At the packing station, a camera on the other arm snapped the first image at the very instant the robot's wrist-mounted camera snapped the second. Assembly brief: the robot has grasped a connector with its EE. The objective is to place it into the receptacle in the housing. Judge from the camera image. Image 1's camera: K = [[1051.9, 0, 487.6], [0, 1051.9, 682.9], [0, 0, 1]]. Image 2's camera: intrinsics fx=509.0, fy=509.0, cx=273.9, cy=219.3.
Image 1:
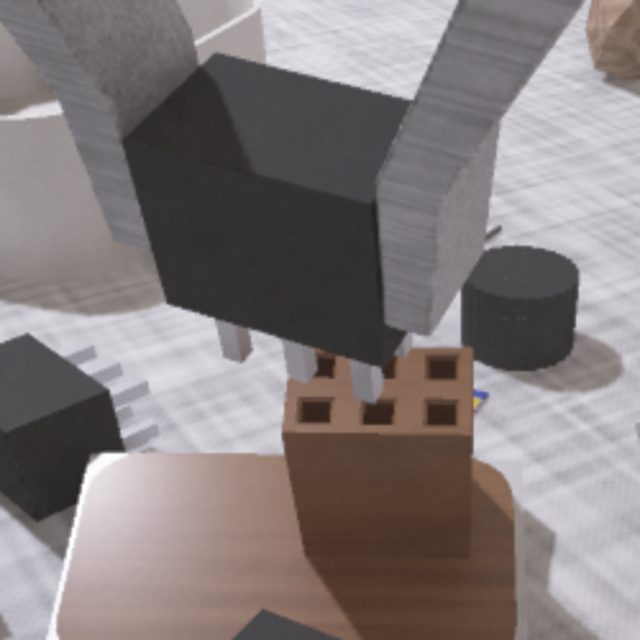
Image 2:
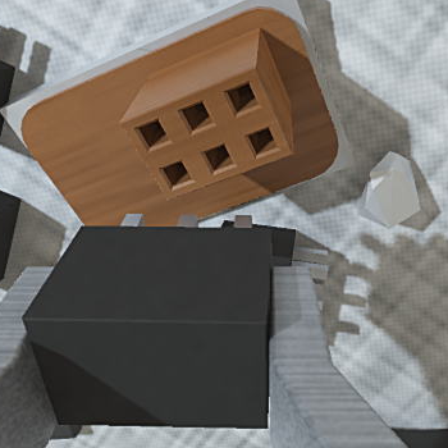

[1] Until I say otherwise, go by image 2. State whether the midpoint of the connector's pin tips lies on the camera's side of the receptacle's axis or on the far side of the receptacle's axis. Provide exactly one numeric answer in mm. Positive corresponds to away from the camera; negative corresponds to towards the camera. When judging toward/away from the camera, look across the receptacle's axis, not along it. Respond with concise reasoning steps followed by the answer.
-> Image 2: leading end at (192, 244), receptacle at (208, 139)
Image 1: leading end at (319, 351), receptacle at (379, 388)
Let g be the gap along the axis, d the offset away from image 2's camera, and s the offset to the right in image 2
s ≈ 2.1 mm
In image 2 it looks 23.8 mm out along the axis: 0.43 g + 0.9 d - 0.02 s = 23.8
In image 1 it looks 6.5 mm out along the axis: 0.72 g - 0.5 d - 0.49 s = 6.5
Solving: g = 21.7 mm, d = 16.1 mm
So: 16.1
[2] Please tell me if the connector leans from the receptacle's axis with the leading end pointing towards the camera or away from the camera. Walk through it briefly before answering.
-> If it were straight, the connector would be seen about 37° from end-on
It's seen about 36° from end-on
Its rear end leans 37 - 36 = 1° towards the camera, so its leading end points away from the camera
So: away
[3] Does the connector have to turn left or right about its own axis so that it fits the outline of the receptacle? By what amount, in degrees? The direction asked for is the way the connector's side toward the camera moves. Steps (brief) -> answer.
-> Across its leading end, its midline runs from (131, 243) to (252, 244)
Matched to the receptacle, that would run from (139, 261) to (247, 225)
So it's rolled about 22° right
So: 22° left
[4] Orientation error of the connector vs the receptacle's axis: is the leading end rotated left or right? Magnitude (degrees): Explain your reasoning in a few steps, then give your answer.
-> Leading end at (192, 244)
30 mm back along its center line: (164, 338)
If it were straight, that would be at (169, 343)
The difference has a component of 5.4 px left
At about 5.69 px/mm, that's 5.4 / 5.69 = 0.9 mm
Its rear end leans asin(0.9 / 30) = 2° that way, so its leading end points right
So: 2° right
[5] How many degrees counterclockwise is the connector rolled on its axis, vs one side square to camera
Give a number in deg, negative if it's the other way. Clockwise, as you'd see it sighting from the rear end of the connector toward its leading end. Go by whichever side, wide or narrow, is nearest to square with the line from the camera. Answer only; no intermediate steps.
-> 18
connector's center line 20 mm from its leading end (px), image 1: (304, 245)
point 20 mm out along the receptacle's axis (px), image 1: (373, 304)
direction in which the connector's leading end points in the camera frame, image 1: [-0.02, 0.54, 0.84]
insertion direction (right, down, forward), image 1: [-0.03, 0.50, 0.87]
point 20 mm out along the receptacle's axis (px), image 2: (198, 178)
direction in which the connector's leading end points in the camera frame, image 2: [0.02, -0.52, 0.85]
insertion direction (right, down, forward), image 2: [0.00, -0.55, 0.83]
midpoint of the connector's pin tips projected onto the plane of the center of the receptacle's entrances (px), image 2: (203, 195)
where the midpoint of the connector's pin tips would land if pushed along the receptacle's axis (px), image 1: (331, 441)
